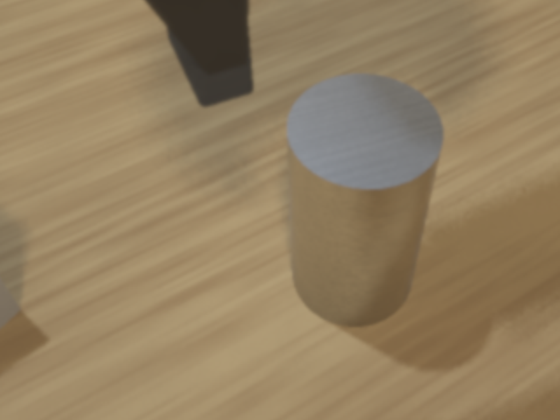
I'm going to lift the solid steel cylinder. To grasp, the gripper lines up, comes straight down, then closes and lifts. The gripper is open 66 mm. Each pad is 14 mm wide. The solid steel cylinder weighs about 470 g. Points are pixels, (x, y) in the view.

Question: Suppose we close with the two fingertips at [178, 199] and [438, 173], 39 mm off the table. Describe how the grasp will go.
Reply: It's held firmly, and lifts cleanly.
